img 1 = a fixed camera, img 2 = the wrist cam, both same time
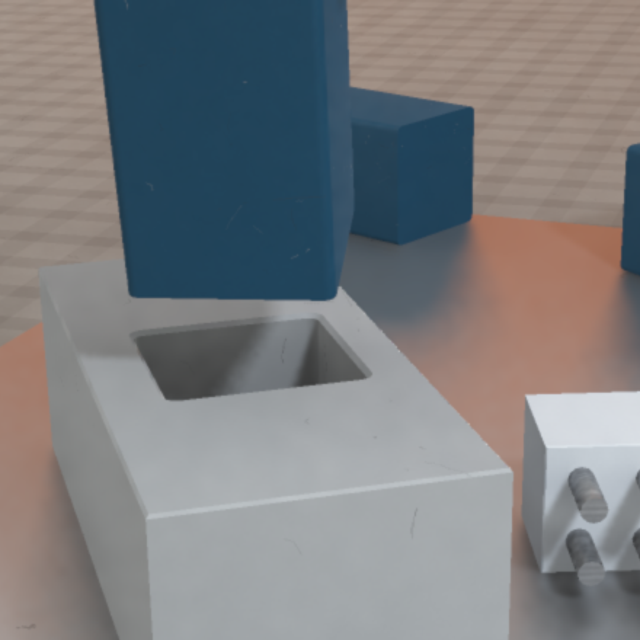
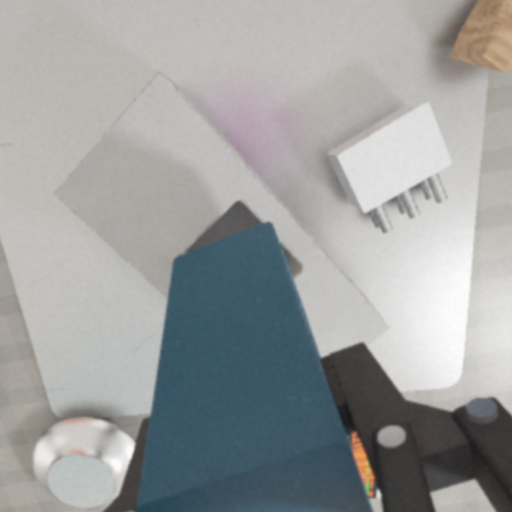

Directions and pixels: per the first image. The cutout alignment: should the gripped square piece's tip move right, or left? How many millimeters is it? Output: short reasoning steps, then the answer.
Tip at (245, 248), cutout at (246, 353)
Gap along the axis ≈ 19.9 mm
Pushed straight in, it lands at (248, 356)
Its miss has a component of 2.3 px right
Scale that way ≈ 5.66 px/mm
Offset = 2.3 / 5.66 = 0.4 mm
Answer: Left, 0.4 mm
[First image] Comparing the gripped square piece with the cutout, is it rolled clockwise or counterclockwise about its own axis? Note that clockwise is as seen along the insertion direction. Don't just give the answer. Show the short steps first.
Across its tip, its midline runs from (146, 247) to (346, 249)
Matched to the cutout, that would run from (146, 266) to (342, 231)
So it's rolled about 22° clockwise
Answer: Clockwise
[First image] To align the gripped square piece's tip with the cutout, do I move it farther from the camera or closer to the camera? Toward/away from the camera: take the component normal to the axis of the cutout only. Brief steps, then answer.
The first image: tip at (245, 248), cutout at (246, 353)
The second image: tip at (240, 284), cutout at (237, 266)
Let g be the gap along the axis, d the offset away from the first image's camera, and s the offset to the right in the first image
s ≈ 0.4 mm
In the first image it looks 18.1 mm out along the axis: 0.94 g + 0.35 d = 18.1
In the second image it looks 6.0 mm out along the axis: 0.25 g - 0.79 d - 0.56 s = 6.0
Solving: g = 19.8 mm, d = -1.6 mm
Answer: Farther
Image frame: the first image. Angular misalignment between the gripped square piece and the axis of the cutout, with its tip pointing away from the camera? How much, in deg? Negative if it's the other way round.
11
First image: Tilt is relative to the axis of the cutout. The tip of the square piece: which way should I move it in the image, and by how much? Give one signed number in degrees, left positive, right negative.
2°
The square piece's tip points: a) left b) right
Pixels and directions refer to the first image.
b
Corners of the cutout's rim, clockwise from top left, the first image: (131, 332), (315, 312), (370, 376), (168, 400)
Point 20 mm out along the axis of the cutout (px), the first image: (242, 245)
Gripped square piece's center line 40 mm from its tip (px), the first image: (228, 27)
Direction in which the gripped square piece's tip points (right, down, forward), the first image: [0.06, 0.83, 0.56]
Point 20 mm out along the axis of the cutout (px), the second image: (236, 281)
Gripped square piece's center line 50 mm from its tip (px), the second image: (252, 377)
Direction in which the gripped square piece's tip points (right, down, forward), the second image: [-0.09, -0.55, 0.83]
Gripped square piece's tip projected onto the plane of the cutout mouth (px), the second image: (241, 269)
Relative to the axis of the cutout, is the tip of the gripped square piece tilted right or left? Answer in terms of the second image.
Left
